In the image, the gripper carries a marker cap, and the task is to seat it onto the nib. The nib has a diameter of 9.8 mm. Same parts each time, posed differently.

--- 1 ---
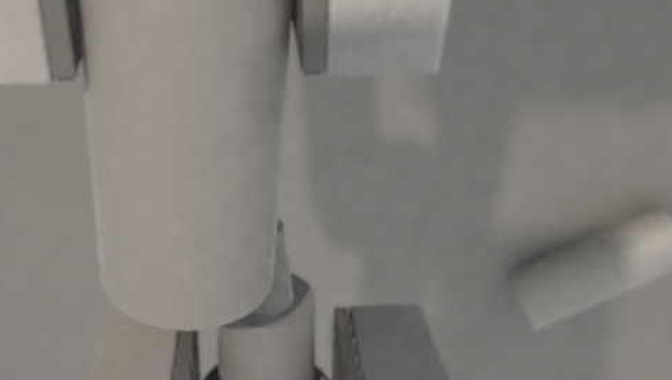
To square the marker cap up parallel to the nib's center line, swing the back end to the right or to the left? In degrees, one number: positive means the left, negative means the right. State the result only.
3
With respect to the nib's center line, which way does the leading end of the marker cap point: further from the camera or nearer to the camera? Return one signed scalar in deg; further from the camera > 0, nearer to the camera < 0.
2
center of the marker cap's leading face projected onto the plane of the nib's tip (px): (187, 281)
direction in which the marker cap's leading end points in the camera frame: [-0.04, 0.74, 0.67]

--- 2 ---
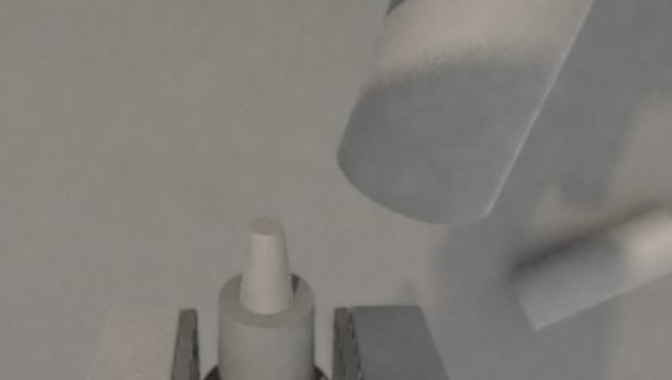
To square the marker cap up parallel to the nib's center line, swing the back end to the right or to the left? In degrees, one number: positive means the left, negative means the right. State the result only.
15
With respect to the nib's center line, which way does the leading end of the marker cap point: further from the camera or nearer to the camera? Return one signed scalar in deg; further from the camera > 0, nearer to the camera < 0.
-3
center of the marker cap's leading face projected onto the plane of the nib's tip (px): (407, 222)
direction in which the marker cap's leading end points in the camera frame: [-0.25, 0.75, 0.61]

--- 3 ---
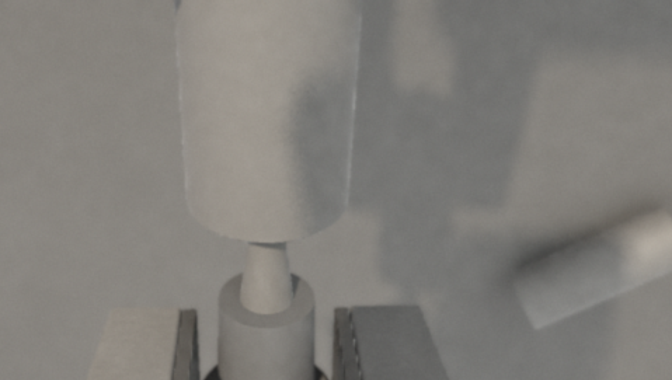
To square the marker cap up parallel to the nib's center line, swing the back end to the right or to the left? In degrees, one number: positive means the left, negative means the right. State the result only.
0
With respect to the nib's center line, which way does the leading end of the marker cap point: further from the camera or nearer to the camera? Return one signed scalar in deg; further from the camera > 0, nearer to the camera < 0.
0
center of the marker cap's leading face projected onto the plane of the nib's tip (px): (266, 225)
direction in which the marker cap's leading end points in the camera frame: [0.01, 0.76, 0.65]

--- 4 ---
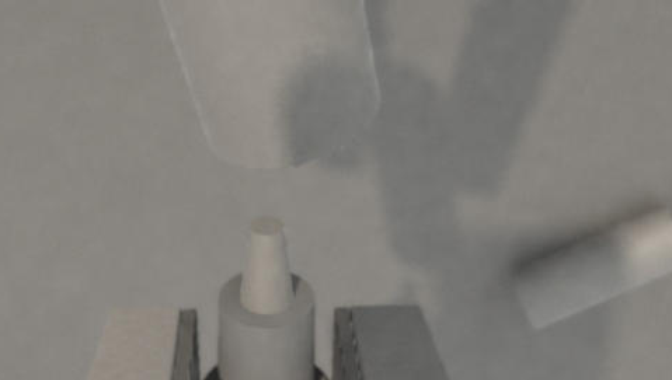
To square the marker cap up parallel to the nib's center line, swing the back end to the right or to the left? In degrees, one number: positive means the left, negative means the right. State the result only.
-14
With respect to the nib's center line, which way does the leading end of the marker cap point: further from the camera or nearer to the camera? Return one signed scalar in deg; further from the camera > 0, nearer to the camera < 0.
6
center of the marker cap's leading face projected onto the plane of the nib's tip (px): (290, 234)
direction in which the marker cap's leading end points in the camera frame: [0.25, 0.67, 0.70]

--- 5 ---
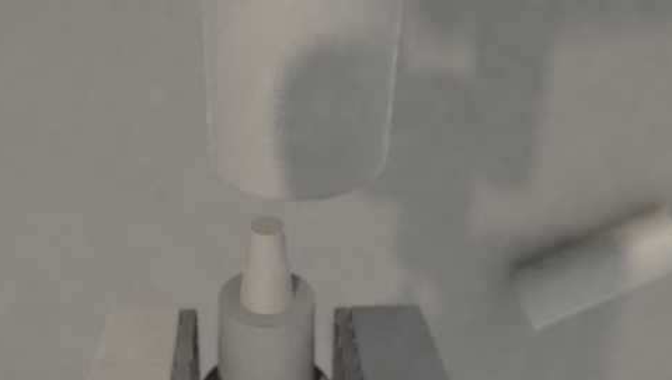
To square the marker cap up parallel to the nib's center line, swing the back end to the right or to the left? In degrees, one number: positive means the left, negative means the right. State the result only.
0
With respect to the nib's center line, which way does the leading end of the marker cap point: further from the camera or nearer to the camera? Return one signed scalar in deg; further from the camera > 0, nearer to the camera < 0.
0
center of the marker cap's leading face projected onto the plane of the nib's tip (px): (294, 247)
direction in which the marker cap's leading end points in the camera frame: [0.01, 0.76, 0.65]

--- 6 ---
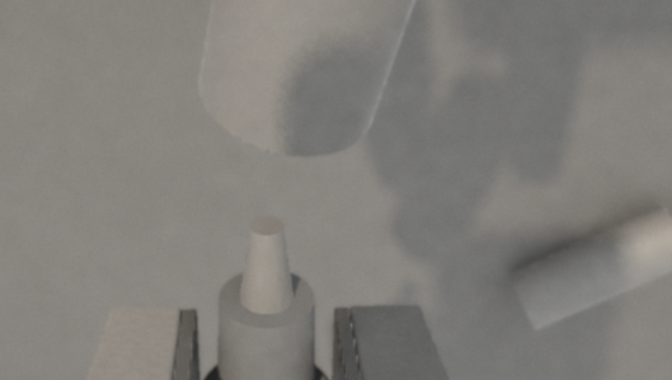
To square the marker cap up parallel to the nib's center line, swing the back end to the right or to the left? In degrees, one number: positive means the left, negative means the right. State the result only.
11
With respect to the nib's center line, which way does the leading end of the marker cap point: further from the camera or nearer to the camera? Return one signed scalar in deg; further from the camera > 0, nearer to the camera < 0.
11
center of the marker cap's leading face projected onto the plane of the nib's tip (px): (283, 232)
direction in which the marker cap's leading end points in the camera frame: [-0.17, 0.60, 0.78]
